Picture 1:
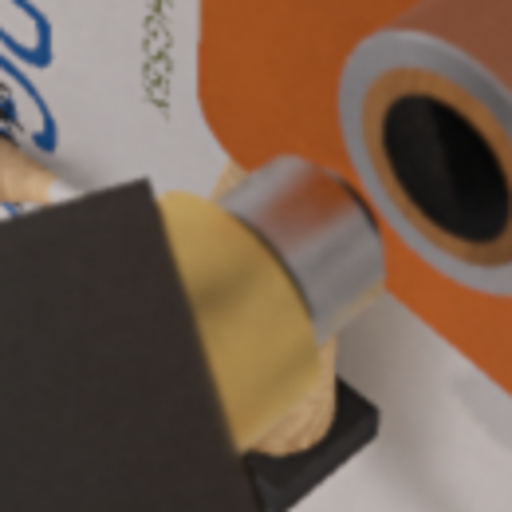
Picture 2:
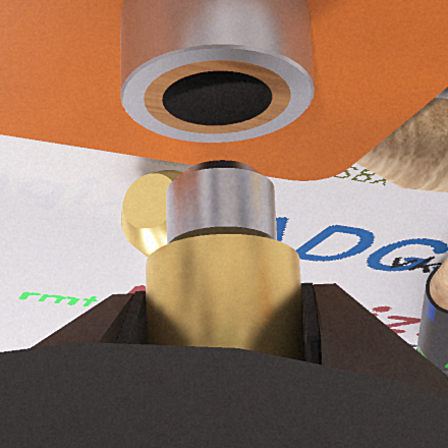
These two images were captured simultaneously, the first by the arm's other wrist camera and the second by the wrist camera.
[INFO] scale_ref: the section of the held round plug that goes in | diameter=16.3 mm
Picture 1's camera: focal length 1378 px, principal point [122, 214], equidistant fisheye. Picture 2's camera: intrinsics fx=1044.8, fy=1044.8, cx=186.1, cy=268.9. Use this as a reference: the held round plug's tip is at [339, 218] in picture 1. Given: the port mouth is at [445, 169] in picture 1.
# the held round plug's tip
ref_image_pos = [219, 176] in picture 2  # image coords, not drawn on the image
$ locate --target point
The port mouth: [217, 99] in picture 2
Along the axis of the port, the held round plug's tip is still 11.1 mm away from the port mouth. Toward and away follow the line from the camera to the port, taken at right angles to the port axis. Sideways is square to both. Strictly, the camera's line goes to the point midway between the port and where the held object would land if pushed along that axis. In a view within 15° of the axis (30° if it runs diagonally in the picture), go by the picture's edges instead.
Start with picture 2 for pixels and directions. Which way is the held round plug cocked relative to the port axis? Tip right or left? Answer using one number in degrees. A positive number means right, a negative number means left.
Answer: 0
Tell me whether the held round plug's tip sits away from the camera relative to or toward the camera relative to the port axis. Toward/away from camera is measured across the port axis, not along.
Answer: Away
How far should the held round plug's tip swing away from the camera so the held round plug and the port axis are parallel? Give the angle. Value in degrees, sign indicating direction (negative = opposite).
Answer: 0
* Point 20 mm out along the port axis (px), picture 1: [300, 281]
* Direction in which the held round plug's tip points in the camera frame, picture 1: [0.76, -0.51, 0.39]
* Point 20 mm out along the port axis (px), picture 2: [220, 220]
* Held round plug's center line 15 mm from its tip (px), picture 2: [222, 269]
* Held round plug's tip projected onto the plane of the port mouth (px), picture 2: [218, 111]
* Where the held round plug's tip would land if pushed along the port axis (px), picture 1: [416, 159]
